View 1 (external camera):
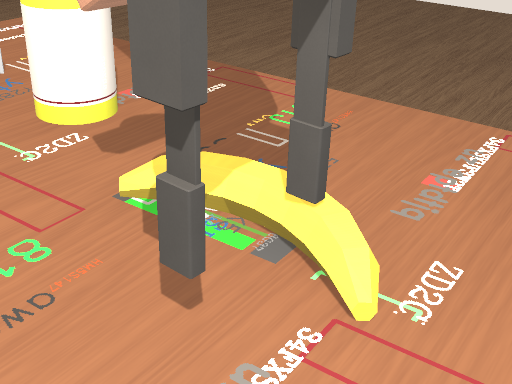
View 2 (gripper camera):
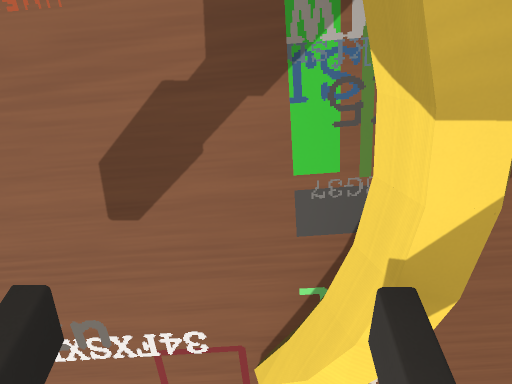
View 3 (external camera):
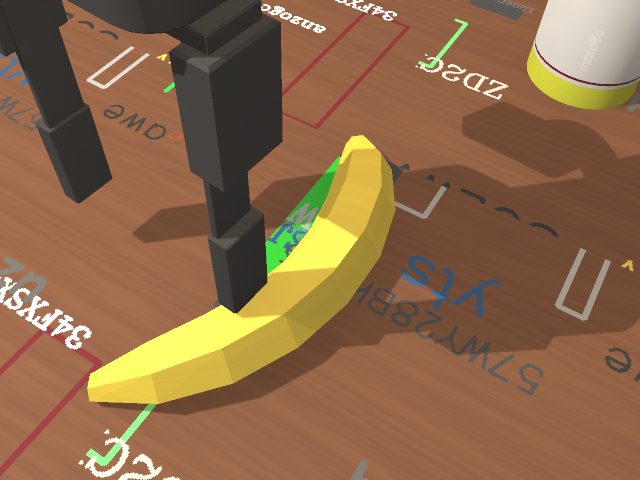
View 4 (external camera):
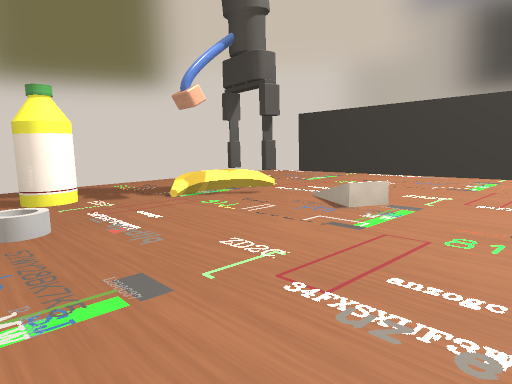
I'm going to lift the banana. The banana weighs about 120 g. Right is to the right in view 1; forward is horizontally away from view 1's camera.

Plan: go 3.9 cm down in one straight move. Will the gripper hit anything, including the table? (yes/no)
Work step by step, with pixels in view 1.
Path of the gripper's tip: (250, 227) to (248, 292)
Height above the table: 3.3 cm to -0.5 cm
After 0.3 cm, a finger hits the banana at (295, 192).
Answer: yes
